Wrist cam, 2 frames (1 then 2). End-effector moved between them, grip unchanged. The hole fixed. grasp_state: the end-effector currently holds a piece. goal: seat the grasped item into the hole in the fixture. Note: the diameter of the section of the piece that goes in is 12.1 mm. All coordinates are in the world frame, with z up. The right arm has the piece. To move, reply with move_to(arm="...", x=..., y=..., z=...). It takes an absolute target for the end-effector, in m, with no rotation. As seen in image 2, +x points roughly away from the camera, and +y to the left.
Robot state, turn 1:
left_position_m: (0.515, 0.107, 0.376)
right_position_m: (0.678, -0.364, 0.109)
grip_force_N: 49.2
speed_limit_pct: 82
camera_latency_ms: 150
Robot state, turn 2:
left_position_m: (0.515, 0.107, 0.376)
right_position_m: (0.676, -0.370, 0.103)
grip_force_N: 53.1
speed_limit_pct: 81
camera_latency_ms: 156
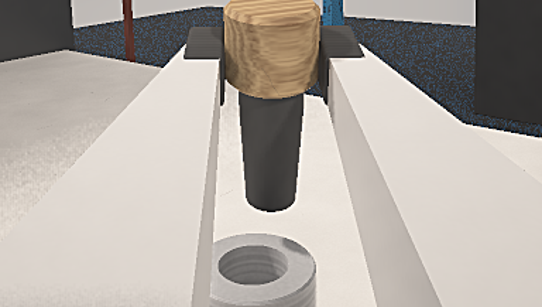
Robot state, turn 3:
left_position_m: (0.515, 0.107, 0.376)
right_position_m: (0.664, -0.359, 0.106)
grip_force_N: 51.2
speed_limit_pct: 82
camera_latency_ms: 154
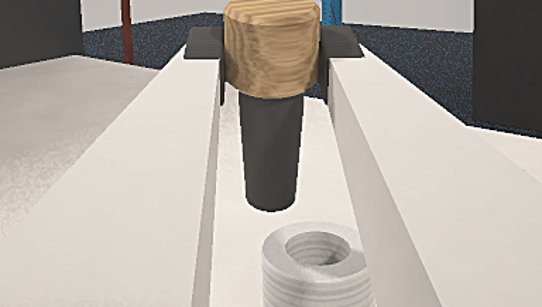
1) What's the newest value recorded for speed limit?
82%
